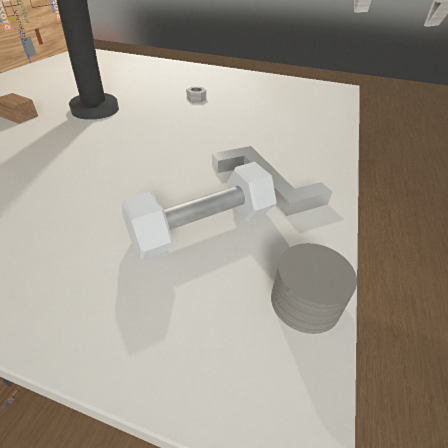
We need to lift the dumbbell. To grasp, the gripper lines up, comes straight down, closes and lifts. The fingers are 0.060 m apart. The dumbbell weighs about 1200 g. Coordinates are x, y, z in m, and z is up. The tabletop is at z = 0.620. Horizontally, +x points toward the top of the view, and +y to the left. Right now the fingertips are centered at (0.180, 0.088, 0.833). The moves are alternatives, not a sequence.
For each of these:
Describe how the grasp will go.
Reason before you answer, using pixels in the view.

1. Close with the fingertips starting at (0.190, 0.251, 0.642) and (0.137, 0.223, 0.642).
Open fingertips: (193, 198) and (214, 229)
Their height above the table: 0.022 m
Way in: clear.
The fingers overlap it by 0.019 m from their tips.
Width at the pads: 0.024 m
Once gripped, the pads press on it head-on.
Weight: about 1200 g
Center of mass: (202, 207), 0.000 m horizontally from the middle of where it's gripped
The pads can hold that.
Answer: It's held firmly, and lifts cleanly.

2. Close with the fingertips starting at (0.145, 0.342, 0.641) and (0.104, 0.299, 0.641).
Open fingertips: (106, 222) and (138, 251)
Their height above the table: 0.021 m
Way in: a finger hits the dumbbell at (139, 225).
Answer: A finger hits the dumbbell on the way in.
